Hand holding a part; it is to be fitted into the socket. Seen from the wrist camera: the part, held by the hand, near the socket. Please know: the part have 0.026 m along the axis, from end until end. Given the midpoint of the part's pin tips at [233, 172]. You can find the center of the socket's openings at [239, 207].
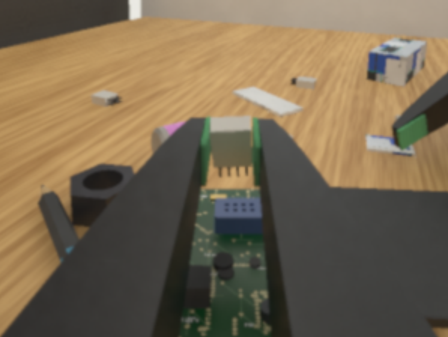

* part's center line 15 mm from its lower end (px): [231, 145]
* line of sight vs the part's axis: 42°
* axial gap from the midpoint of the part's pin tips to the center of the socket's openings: 18.2 mm
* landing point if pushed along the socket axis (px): [233, 212]
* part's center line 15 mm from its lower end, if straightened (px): [234, 137]

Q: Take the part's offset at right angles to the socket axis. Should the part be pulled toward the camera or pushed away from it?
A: pushed

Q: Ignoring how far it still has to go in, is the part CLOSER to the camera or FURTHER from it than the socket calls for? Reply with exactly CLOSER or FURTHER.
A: CLOSER

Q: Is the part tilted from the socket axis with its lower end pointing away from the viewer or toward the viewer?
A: away

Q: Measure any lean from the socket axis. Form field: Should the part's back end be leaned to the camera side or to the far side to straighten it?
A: The back end should be leaned 19° to the far side.

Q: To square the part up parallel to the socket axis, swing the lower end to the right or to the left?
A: left

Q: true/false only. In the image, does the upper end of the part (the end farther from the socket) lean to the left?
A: true
